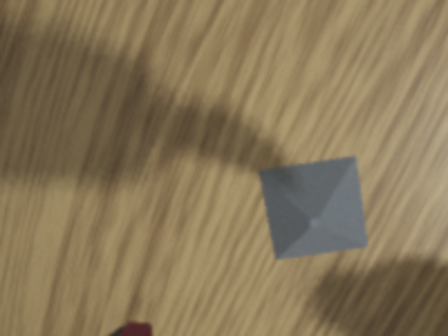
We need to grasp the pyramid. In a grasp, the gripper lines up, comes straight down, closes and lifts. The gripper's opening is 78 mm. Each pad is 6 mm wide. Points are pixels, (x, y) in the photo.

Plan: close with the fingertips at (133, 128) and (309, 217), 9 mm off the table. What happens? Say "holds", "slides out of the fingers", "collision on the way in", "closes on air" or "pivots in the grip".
collision on the way in
